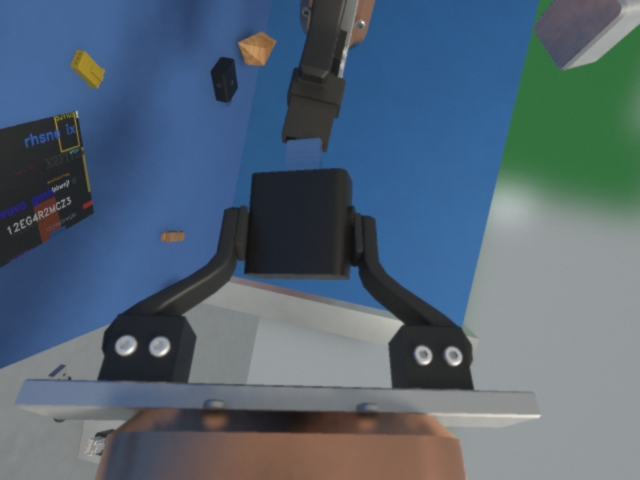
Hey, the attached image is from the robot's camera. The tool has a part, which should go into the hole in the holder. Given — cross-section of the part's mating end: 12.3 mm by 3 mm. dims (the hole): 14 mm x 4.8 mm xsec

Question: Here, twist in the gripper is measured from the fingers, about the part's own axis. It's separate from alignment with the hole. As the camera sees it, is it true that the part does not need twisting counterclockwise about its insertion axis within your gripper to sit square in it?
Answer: Yes

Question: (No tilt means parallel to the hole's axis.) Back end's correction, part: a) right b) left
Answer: b

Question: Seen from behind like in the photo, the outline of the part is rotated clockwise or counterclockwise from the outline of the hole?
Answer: counterclockwise

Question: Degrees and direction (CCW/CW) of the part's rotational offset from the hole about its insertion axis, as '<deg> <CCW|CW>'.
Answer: 19 CCW

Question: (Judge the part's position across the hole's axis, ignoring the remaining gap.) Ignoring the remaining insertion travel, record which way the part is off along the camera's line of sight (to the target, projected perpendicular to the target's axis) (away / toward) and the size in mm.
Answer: Toward, 4 mm

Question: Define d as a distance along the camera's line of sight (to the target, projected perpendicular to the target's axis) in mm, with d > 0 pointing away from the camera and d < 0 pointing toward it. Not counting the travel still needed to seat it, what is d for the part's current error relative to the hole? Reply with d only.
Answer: -4
